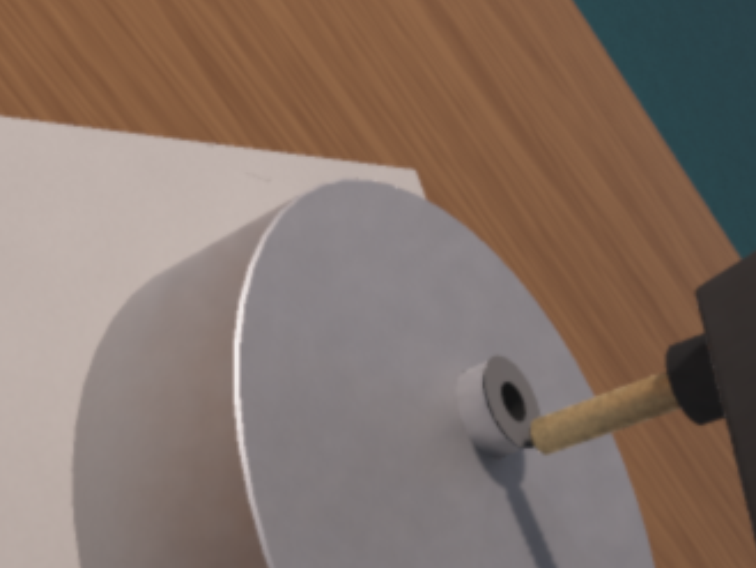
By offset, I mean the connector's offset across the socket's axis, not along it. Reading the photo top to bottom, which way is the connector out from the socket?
Toward the bottom

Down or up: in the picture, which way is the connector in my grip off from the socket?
down

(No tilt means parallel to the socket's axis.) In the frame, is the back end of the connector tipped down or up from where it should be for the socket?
down

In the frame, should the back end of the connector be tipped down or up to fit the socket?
up

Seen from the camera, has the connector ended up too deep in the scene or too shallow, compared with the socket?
Too shallow

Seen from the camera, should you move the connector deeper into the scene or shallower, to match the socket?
Deeper
